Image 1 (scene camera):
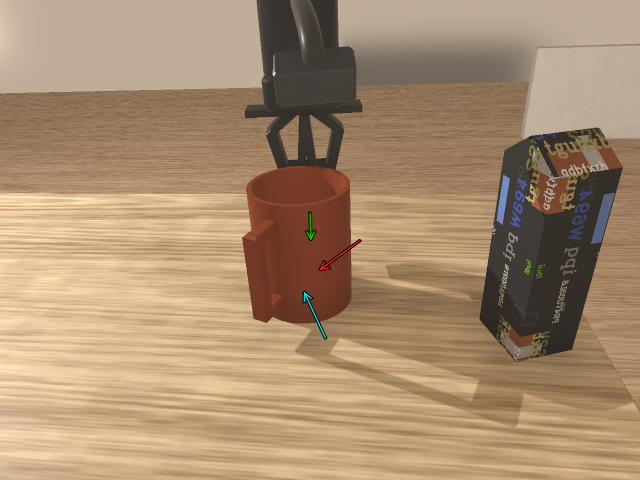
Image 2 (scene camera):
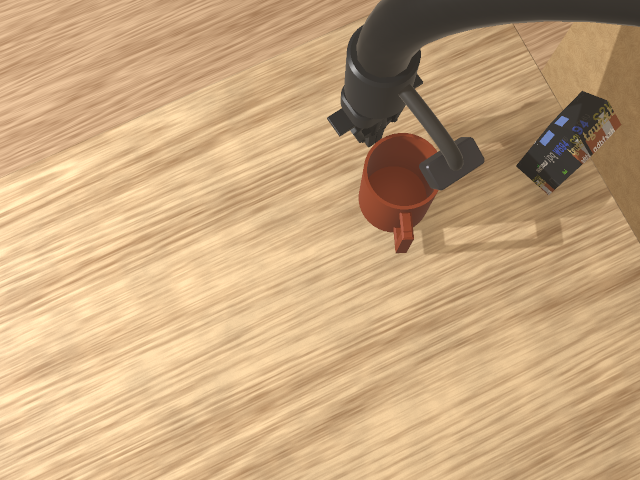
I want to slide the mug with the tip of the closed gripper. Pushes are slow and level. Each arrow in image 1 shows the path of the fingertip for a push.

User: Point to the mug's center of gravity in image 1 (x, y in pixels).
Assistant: [299, 253]
